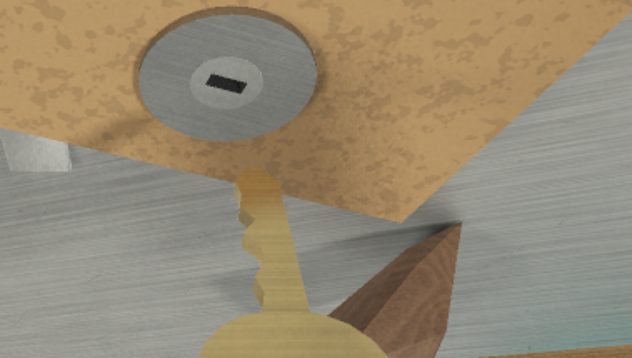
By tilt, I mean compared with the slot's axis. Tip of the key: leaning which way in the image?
Left
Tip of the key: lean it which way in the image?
Right
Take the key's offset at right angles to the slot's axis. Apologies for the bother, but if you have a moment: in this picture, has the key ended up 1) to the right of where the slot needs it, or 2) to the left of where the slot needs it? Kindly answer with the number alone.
1
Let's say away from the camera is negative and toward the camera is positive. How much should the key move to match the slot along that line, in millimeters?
-5 mm
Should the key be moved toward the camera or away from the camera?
away from the camera
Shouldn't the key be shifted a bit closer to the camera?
No
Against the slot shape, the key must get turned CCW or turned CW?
CW
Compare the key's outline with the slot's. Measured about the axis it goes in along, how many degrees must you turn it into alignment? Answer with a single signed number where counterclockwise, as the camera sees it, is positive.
-17 degrees
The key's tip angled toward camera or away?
away
